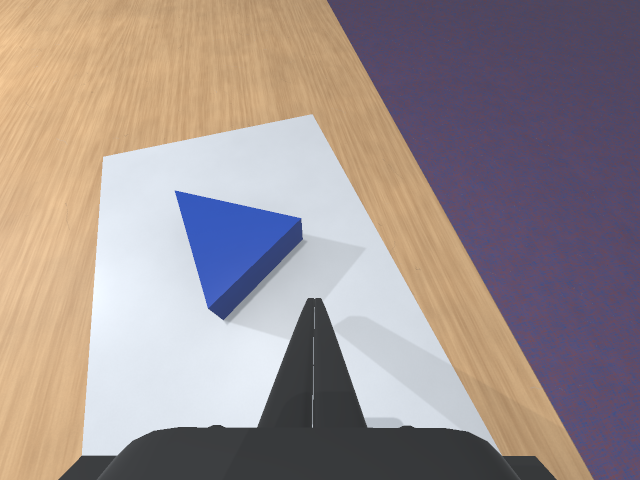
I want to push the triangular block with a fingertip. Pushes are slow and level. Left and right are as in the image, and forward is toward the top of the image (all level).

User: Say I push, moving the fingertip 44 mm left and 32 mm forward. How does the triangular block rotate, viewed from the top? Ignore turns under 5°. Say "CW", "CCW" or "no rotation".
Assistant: no rotation
